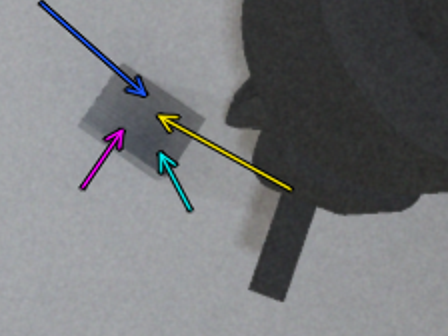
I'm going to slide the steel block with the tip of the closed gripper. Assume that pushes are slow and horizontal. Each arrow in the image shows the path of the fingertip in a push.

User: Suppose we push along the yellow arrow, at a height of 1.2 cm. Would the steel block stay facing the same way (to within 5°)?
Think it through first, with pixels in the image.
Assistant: The push goes from (290, 189) to (159, 116).
In the image, it goes mostly left.
The center of mass is at (139, 122).
The push's line passes above the center of mass.
Pushing left, above the center of mass, turns it counterclockwise.
Answer: No.
